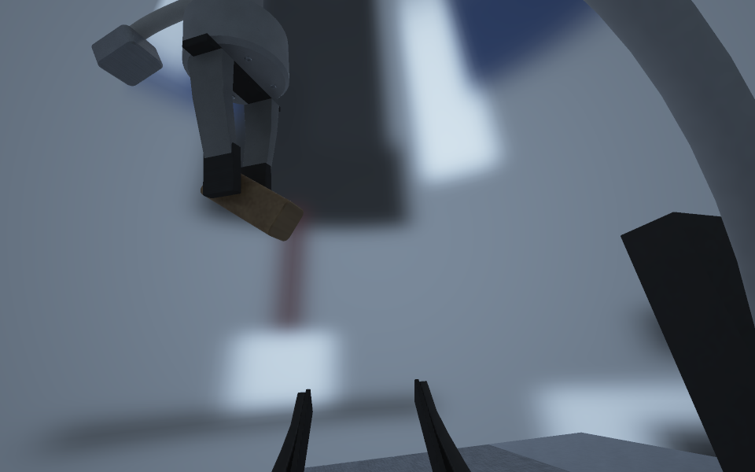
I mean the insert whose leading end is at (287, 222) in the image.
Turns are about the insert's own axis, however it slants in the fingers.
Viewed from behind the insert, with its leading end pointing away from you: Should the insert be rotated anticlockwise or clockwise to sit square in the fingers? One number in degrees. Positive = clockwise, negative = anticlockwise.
+5
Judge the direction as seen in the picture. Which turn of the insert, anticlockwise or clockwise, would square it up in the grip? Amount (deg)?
5 degrees anticlockwise
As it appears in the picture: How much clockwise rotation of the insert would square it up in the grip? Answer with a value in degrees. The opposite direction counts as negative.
-5
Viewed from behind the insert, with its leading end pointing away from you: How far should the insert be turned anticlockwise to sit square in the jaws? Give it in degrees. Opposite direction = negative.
-5
